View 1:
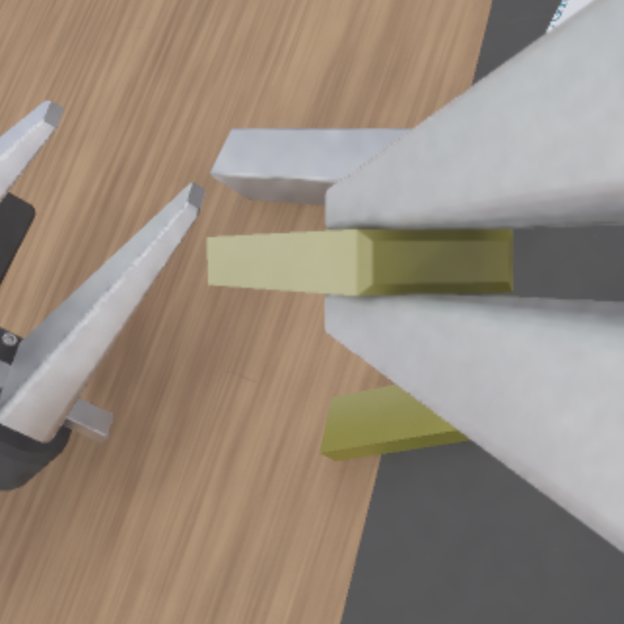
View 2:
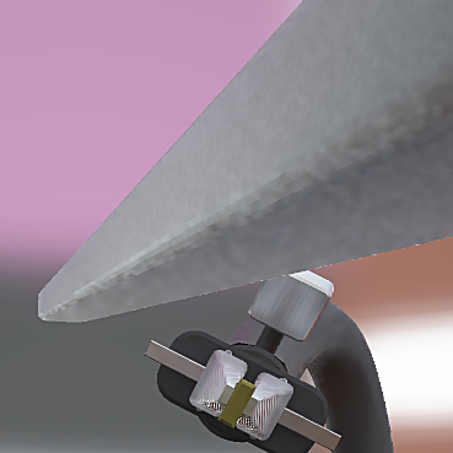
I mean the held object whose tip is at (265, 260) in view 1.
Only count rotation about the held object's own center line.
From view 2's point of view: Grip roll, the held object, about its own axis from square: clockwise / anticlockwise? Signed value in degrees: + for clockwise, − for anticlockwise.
1
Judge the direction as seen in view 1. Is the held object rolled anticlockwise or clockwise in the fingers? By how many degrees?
1° anticlockwise
